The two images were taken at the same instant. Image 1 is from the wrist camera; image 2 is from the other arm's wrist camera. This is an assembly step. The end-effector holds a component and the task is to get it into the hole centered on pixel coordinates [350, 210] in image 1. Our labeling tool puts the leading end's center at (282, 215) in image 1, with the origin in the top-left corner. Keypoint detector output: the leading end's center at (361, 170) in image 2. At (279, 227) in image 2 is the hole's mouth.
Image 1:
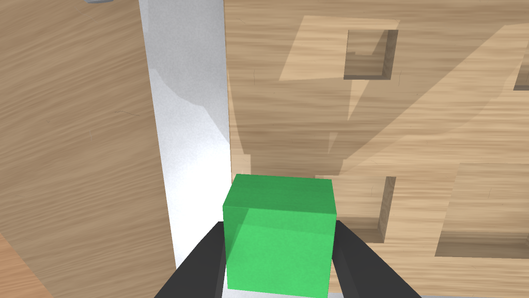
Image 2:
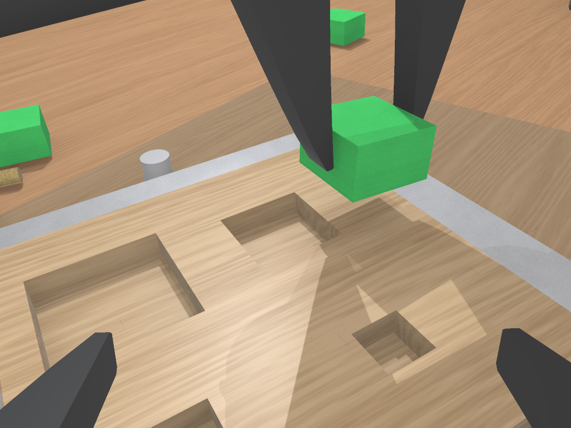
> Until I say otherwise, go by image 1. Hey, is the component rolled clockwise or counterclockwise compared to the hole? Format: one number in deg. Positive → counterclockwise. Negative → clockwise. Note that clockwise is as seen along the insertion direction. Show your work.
Across its leading end, its midline runs from (238, 212) to (327, 219)
Matched to the hole, that would run from (238, 212) to (327, 219)
So it's rolled about 0°
Final answer: 0
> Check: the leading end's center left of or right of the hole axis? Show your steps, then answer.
Leading end at (282, 215), hole at (350, 210)
Gap along the axis ≈ 20.5 mm
Pushed straight in, it lands at (281, 189)
Its miss has a component of 62.6 px left
Scale that way ≈ 2.2 px/mm
Offset = 62.6 / 2.2 = 28.5 mm
Final answer: left
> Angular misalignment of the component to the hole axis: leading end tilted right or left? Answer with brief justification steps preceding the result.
Leading end at (282, 215)
20 mm back along its center line: (277, 251)
If it were straight, that would be at (283, 251)
The difference has a component of 5.2 px left
At about 2.98 px/mm, that's 5.2 / 2.98 = 1.7 mm
Its tail end leans asin(1.7 / 20) = 5° that way, so its leading end points right
Final answer: right
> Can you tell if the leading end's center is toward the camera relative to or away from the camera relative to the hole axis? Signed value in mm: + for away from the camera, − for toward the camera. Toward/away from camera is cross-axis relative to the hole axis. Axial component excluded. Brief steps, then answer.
Image 1: leading end at (282, 215), hole at (350, 210)
Image 2: leading end at (361, 170), hole at (279, 227)
Let g be the gap along the axis, d the offset away from image 1's camera, and s the offset to the right in image 1
s ≈ -28.4 mm
In image 1 it looks -6.2 mm out along the axis: 0.59 g + 0.8 d + 0.13 s = -6.2
In image 2 it looks 33.3 mm across the axis (right is positive): -0.67 d - 0.74 s = 33.3
Solving: g = 20.6 mm, d = -18.3 mm
Final answer: -18.3
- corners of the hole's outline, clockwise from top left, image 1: (313, 175), (396, 176), (383, 243), (308, 241)
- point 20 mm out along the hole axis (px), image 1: (361, 239)
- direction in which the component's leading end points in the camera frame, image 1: [0.12, -0.40, 0.91]
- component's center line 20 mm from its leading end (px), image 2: (366, 122)
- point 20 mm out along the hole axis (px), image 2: (276, 185)
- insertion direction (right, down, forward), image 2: [0.05, 0.81, 0.59]
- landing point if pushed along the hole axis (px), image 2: (359, 213)
